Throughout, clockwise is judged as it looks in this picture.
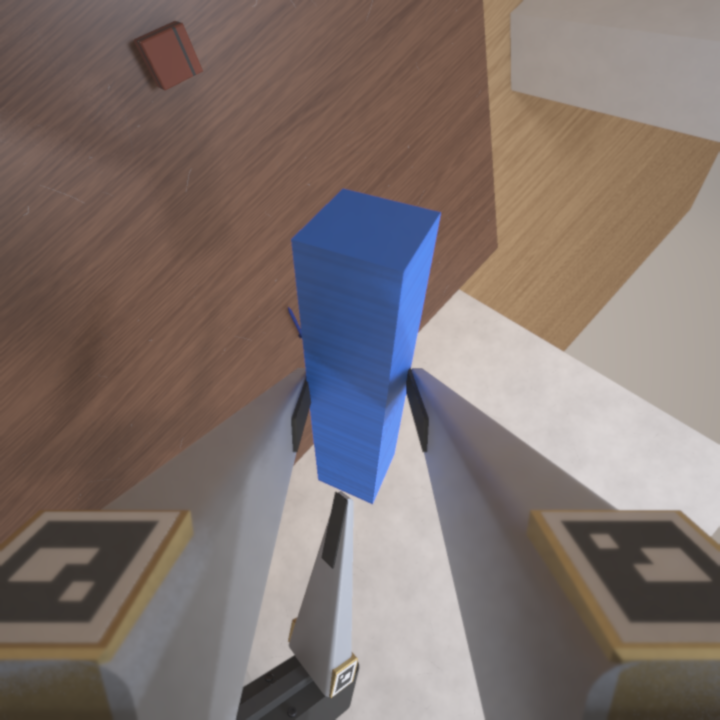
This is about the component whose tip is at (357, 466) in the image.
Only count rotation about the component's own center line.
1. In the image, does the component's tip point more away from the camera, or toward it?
away

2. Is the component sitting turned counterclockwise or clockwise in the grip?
clockwise
